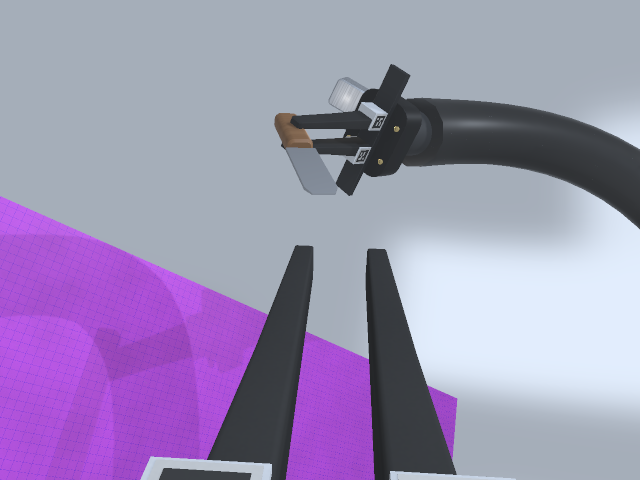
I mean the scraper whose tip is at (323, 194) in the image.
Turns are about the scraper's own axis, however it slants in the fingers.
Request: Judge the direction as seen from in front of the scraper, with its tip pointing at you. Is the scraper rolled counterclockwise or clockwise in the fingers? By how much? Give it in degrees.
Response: counterclockwise, 14 degrees
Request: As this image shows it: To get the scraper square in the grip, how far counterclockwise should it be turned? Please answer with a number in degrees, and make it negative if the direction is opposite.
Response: -14
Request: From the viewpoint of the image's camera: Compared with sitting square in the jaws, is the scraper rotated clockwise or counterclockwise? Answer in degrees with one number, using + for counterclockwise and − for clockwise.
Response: 14
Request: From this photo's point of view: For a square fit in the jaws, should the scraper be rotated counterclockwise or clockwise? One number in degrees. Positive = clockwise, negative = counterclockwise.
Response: 14
